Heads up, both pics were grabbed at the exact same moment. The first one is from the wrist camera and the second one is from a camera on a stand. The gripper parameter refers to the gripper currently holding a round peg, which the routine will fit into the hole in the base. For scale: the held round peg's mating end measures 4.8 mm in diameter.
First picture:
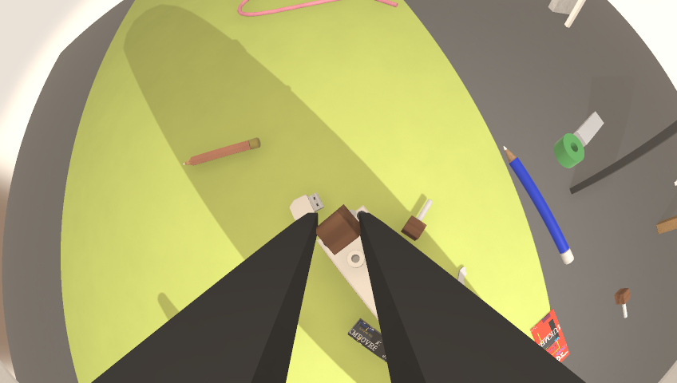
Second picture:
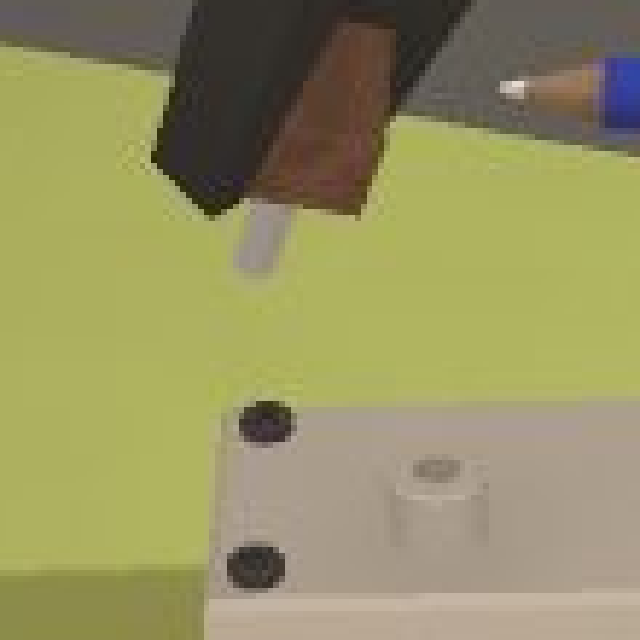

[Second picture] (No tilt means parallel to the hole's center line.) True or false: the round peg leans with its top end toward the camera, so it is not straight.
True
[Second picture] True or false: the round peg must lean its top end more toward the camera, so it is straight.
False
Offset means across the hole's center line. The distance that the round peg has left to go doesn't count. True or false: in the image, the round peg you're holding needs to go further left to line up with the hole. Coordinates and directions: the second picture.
False
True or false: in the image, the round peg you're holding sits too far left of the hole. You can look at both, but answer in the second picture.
True
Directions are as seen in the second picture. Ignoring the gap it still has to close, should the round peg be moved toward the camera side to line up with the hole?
Yes
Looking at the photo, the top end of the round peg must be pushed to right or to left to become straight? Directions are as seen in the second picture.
left
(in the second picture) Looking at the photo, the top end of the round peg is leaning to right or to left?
right
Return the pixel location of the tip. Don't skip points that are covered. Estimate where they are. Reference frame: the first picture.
[352, 213]
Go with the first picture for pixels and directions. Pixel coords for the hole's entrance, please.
[355, 258]
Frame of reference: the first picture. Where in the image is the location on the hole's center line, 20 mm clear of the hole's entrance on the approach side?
[354, 256]
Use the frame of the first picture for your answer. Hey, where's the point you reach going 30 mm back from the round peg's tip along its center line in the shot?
[338, 230]
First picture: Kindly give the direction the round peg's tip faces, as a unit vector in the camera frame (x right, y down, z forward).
[0.26, -0.17, 0.95]
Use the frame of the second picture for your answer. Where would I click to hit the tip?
[254, 263]
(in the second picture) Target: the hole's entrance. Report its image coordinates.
[437, 469]
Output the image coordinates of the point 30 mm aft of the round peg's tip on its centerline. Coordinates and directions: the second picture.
[310, 100]
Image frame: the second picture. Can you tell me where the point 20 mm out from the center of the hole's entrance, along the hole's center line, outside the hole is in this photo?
[432, 311]
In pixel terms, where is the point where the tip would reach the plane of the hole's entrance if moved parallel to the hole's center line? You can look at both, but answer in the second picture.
[263, 403]
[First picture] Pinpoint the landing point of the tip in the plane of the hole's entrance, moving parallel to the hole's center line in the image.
[353, 220]
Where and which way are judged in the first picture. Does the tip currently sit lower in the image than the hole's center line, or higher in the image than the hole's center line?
Higher
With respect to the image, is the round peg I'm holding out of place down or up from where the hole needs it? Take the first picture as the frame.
up
